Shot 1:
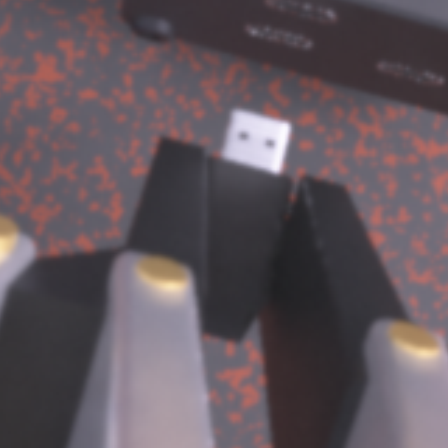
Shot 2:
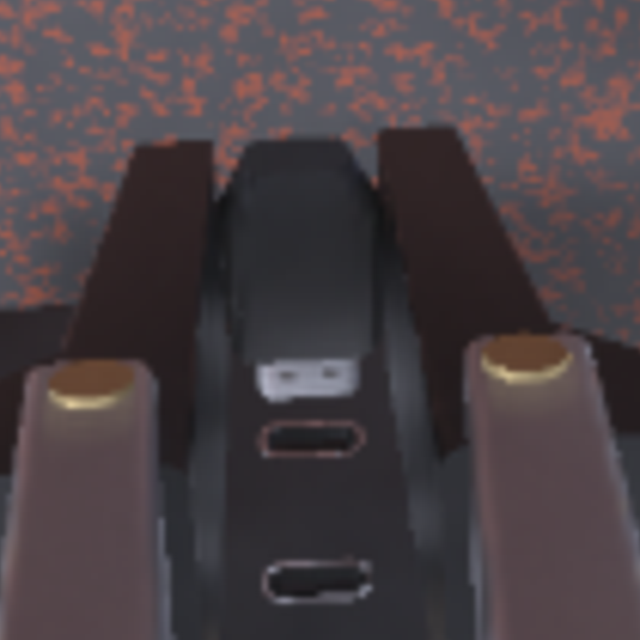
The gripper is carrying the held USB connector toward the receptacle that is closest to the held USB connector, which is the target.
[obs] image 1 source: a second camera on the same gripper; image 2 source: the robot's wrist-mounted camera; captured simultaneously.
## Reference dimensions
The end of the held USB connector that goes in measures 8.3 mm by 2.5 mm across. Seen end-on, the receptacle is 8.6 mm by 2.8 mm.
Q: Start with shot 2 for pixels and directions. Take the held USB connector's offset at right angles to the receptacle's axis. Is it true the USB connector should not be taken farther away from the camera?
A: No
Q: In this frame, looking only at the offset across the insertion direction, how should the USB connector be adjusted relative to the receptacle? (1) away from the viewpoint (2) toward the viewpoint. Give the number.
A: 1
